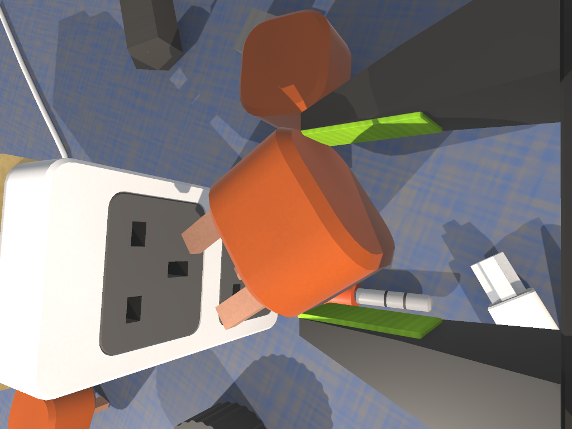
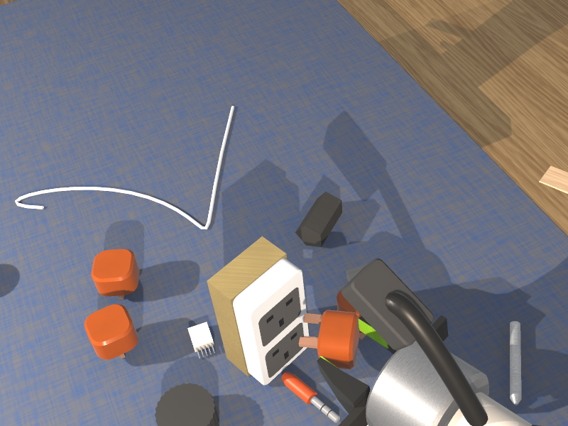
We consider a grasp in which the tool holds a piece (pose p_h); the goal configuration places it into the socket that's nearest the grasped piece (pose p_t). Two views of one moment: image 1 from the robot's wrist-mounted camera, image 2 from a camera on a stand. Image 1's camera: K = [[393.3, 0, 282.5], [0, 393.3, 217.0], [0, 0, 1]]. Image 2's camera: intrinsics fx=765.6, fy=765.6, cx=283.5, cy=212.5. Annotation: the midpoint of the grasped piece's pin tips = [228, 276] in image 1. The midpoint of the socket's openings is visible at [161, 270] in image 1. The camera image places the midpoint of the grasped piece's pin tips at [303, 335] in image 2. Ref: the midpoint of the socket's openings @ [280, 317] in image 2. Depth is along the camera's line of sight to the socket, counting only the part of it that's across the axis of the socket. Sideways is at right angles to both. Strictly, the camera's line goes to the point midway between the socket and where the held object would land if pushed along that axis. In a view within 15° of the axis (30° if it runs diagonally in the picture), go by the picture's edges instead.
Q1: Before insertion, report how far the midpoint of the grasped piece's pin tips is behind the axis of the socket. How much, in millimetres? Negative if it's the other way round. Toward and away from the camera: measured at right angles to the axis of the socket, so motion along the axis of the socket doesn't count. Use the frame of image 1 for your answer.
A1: 2
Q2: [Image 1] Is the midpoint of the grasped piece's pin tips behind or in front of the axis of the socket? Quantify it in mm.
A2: 2 mm behind
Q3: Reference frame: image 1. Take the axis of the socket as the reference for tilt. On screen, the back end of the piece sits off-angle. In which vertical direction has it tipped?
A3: Up
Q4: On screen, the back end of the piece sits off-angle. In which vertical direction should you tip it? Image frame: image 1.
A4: Down
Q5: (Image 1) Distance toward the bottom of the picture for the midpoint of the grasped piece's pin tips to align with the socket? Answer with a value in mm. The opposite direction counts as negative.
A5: 0
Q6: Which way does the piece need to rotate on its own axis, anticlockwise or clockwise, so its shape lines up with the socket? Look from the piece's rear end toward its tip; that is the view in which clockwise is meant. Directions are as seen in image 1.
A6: Clockwise
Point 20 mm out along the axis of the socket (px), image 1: [210, 275]
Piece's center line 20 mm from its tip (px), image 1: [279, 239]
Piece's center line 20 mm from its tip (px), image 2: [327, 338]
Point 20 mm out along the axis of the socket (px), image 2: [298, 330]
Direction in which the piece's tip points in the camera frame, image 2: [-0.97, -0.07, 0.21]
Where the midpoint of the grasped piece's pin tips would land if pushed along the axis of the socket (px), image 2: [280, 318]
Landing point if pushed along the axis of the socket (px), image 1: [165, 270]
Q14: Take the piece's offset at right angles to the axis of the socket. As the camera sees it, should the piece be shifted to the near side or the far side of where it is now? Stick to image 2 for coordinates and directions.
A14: the near side
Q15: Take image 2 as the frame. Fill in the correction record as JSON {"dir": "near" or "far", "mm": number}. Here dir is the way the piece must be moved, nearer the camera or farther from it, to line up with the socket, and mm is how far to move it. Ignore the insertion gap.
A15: {"dir": "near", "mm": 2}
